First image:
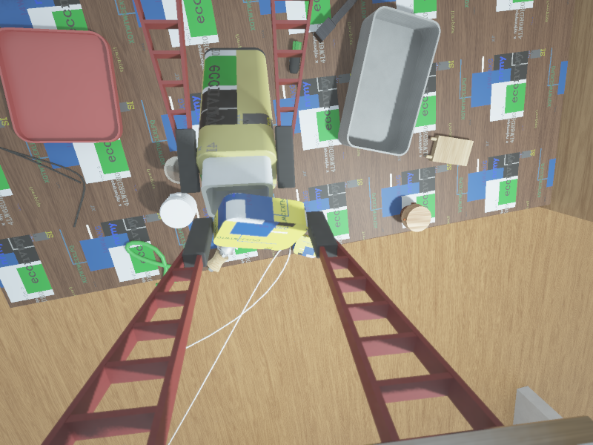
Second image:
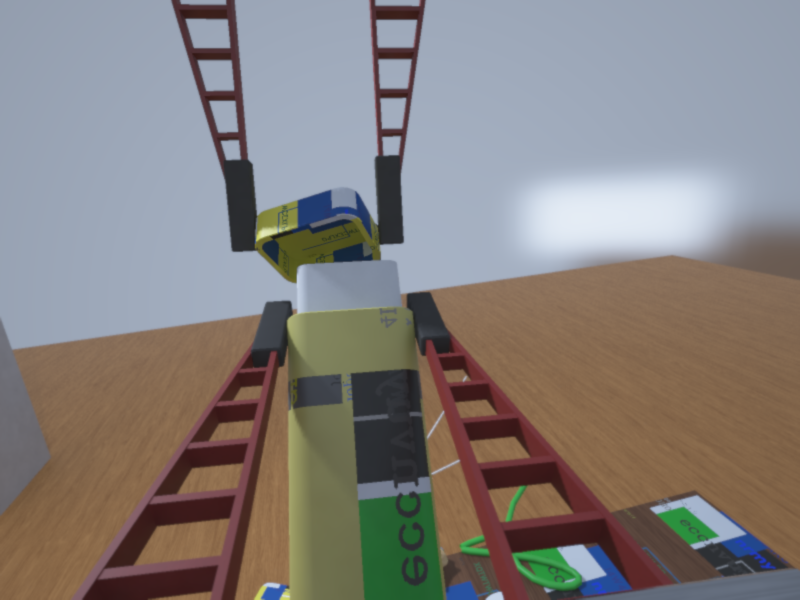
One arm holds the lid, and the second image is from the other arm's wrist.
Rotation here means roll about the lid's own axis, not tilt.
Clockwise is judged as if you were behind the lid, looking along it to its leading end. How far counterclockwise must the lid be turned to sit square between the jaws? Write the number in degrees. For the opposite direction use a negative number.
21
